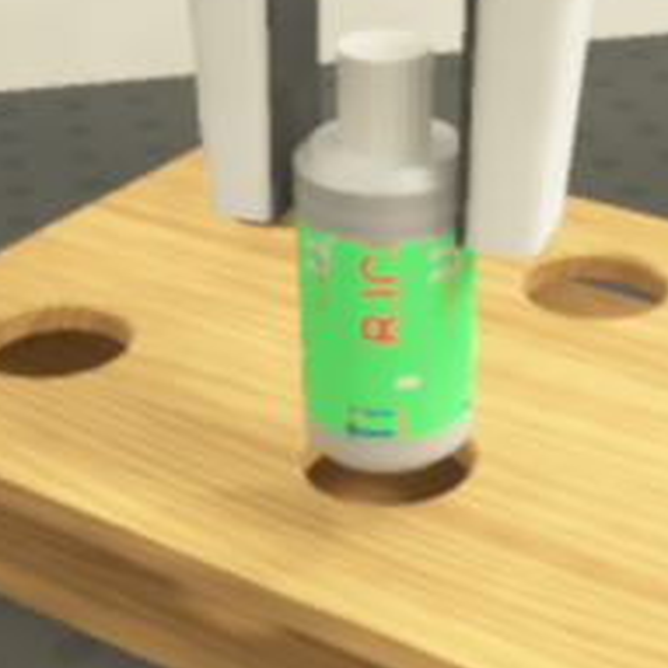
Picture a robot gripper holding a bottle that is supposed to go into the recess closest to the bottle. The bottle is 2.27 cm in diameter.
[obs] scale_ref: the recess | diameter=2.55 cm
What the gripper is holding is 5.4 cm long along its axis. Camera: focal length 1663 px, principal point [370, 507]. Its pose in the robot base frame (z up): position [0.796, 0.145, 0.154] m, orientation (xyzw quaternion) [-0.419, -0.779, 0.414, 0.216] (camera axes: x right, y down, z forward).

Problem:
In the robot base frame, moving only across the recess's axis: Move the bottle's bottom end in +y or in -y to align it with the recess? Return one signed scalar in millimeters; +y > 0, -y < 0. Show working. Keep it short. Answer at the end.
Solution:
Move right ≈ -0.1 mm, along [-0.55, 0.83, 0.00]
Move away from the camera ≈ 12.5 mm, along [-0.83, -0.55, 0.00]
y: -0.1 × 0.83 + 12.5 × -0.55 = -7.0 mm
Answer: -7.0
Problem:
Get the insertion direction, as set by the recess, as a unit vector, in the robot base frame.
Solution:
[0.00, 0.00, -1.00]
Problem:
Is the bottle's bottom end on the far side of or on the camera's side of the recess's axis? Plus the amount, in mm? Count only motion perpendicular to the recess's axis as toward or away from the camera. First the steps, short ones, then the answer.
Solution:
Bottom at [386, 434], recess at [386, 454]
Gap along the axis ≈ 11.2 mm
Pushed straight in, it lands at [387, 502]
Its miss has a component of 48.0 px towards the camera
Scale that way ≈ 3.84 px/mm
Offset = 48.0 / 3.84 = 12.5 mm
Answer: Camera's side, 12.5 mm
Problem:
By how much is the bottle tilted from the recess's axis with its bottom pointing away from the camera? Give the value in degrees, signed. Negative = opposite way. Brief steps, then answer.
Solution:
If it were straight, the bottle would be seen about 58° from end-on
It's seen about 58° from end-on
Its back end leans 58 - 58 = 0°
Answer: 0
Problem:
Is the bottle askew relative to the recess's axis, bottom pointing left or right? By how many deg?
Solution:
0°
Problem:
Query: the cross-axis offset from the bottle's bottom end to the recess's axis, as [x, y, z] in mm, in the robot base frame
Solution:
[-10.4, -7.0, 0.0]
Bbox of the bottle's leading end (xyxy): [318, 399, 454, 471]
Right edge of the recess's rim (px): [473, 453]
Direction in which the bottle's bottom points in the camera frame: [0.01, 0.83, 0.56]
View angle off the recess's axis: 57°
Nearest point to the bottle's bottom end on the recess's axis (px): [385, 388]
